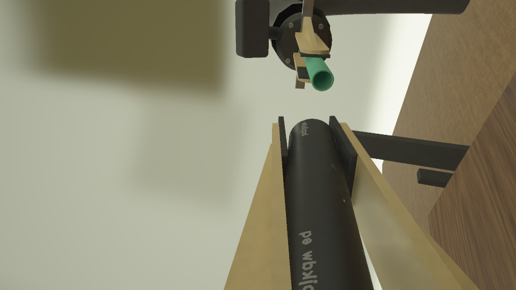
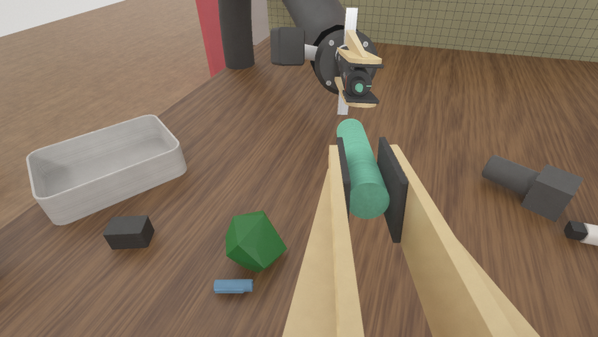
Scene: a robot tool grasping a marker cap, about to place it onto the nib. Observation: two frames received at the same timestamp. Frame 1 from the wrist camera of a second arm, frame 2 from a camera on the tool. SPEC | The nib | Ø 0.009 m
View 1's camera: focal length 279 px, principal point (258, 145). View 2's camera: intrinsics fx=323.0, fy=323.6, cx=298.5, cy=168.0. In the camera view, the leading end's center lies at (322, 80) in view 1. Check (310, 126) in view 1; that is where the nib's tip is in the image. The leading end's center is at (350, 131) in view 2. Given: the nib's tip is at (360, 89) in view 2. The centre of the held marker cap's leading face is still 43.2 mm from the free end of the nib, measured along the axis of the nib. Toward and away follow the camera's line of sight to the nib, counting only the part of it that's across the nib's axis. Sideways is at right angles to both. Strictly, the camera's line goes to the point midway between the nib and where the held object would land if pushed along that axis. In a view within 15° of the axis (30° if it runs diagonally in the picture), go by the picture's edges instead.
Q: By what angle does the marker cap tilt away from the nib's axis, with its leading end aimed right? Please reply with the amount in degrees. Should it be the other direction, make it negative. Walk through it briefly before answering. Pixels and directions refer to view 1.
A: Leading end at (322, 80)
50 mm back along its center line: (314, 62)
If it were straight, that would be at (317, 63)
The difference has a component of 3.2 px left
At about 1.52 px/mm, that's 3.2 / 1.52 = 2.1 mm
Its back end leans asin(2.1 / 50) = 2° that way, so its leading end points right
=> 2
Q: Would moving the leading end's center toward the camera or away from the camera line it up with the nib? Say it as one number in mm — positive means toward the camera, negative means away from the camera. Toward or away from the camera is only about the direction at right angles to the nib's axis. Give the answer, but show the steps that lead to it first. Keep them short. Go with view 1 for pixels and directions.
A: View 1: leading end at (322, 80), nib at (310, 126)
View 2: leading end at (350, 131), nib at (360, 89)
Let g be the gap along the axis, d the offset away from view 1's camera, and s the offset to the right in view 1
s ≈ 8.8 mm
In view 1 it looks 23.3 mm out along the axis: 0.38 g - 0.92 d + 0.09 s = 23.3
In view 2 it looks 14.4 mm out along the axis: 0.28 g + 0.64 d + 0.71 s = 14.4
Solving: g = 43.7 mm, d = -6.4 mm
=> -6.4
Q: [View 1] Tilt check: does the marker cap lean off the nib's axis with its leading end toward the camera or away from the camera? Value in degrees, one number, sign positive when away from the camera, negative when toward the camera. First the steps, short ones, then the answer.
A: Leading end at (322, 80)
50 mm back along its center line: (314, 62)
If it were straight, that would be at (317, 63)
The difference has a component of 0.9 px toward the camera
At about 1.49 px/mm, that's 0.9 / 1.49 = 0.6 mm
Its back end leans asin(0.6 / 50) = 1° that way, so its leading end points away from the camera
=> 1
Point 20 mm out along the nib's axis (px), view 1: (309, 109)
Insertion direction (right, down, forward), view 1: [-0.14, 0.44, -0.89]
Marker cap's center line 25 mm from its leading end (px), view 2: (355, 154)
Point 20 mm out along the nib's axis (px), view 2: (364, 100)
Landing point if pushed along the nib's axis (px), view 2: (343, 101)
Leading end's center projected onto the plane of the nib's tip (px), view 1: (330, 106)
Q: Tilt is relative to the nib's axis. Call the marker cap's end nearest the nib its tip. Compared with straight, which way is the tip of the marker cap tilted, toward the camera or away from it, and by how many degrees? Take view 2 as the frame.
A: Away from the camera, 2°
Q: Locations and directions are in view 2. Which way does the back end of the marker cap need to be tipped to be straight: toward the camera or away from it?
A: The back end needs to be tipped away from the camera.
